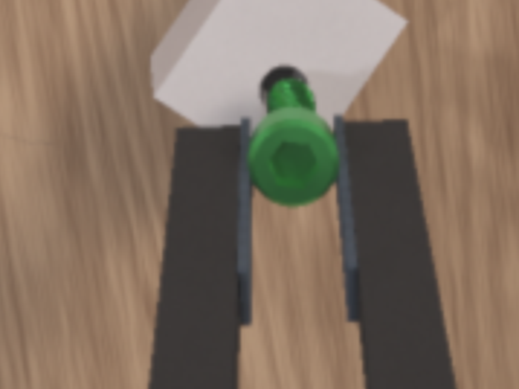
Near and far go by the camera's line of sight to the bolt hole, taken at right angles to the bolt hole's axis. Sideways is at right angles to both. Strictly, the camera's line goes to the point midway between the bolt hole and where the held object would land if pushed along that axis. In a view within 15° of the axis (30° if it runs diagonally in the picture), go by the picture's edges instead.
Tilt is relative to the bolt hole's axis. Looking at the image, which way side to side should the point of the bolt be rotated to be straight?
Left
